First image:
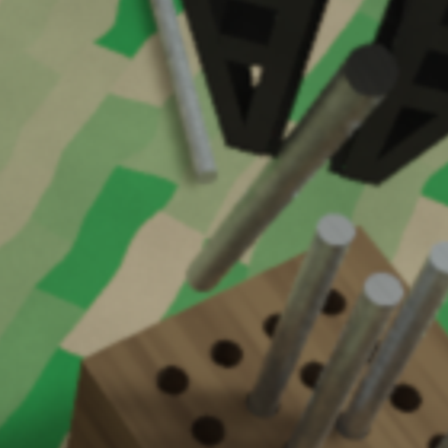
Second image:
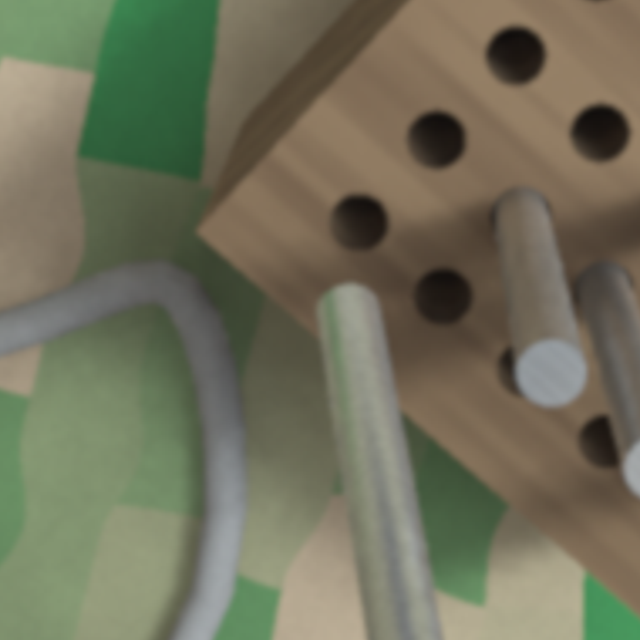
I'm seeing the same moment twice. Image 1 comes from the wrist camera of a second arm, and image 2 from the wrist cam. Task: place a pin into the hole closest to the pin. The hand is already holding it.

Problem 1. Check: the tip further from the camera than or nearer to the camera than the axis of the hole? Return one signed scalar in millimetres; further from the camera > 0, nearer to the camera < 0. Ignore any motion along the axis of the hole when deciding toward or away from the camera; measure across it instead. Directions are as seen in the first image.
0.2
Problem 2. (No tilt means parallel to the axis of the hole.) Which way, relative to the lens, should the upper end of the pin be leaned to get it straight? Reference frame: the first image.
Away from the lens
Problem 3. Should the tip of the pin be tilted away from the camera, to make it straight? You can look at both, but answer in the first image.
No
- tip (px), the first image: [202, 275]
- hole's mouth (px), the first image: [172, 380]
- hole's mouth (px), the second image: [359, 222]
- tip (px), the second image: [347, 310]
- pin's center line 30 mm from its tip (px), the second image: [399, 605]
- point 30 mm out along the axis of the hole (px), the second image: [346, 328]
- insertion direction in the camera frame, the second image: [0.01, -0.24, 0.97]
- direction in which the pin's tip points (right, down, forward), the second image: [-0.13, -0.54, 0.83]
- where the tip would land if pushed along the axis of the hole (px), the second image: [358, 220]
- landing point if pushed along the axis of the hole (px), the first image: [172, 379]
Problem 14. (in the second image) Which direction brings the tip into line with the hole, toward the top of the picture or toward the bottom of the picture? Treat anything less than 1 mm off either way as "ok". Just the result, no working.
ok
